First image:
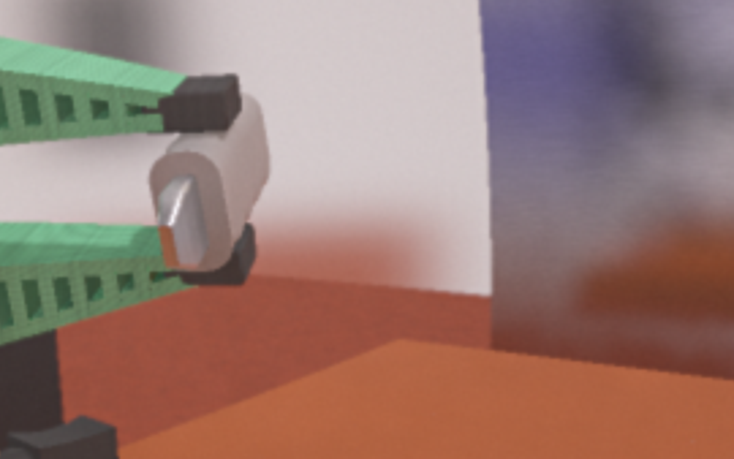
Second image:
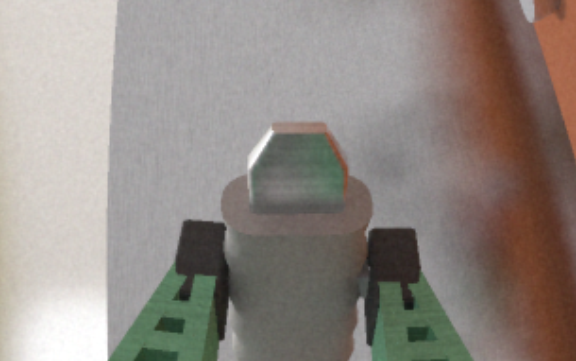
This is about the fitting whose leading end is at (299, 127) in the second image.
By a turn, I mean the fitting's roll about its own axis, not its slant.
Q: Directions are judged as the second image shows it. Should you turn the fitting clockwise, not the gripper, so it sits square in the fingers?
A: yes
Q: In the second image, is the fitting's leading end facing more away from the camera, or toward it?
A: toward
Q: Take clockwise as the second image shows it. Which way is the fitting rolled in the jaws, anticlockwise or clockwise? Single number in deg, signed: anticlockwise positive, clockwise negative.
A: 4.2
